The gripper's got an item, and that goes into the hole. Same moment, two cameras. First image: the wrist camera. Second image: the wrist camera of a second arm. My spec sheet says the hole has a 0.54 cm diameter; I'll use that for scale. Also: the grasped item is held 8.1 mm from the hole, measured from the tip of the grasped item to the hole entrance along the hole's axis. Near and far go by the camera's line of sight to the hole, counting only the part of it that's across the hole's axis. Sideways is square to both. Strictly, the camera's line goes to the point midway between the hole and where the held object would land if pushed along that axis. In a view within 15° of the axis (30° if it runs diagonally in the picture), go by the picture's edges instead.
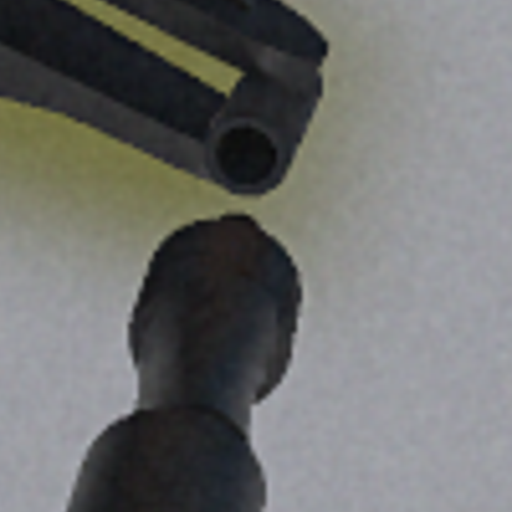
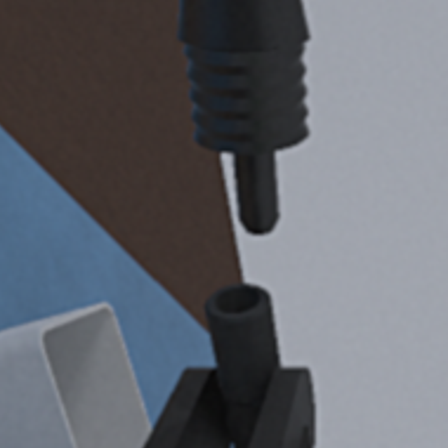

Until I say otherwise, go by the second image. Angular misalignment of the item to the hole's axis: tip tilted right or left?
Left

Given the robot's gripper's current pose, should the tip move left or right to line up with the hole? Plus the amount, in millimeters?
Left, 3.8 mm

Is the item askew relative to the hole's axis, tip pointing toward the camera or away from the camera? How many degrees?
Toward, 4°

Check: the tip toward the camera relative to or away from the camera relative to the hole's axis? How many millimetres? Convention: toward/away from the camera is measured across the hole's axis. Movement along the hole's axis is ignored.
Away, 1.4 mm

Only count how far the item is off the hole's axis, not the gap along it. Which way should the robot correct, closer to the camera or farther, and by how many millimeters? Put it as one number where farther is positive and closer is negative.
-1.4 mm
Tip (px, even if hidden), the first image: (238, 230)
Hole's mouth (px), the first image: (245, 155)
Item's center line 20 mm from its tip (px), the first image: (210, 339)
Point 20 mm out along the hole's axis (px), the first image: (205, 233)
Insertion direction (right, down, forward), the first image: [0.03, -0.42, 0.91]
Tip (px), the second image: (260, 229)
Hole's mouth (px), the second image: (237, 300)
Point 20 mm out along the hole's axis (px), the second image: (210, 143)
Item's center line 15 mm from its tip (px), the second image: (249, 100)
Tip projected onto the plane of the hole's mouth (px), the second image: (268, 288)
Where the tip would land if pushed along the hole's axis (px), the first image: (253, 199)

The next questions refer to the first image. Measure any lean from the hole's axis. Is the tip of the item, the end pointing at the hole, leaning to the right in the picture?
No

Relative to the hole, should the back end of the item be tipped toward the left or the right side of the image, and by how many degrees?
Toward the left side, 5 degrees

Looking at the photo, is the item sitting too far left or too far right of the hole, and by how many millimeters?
Too far right, 2.3 mm
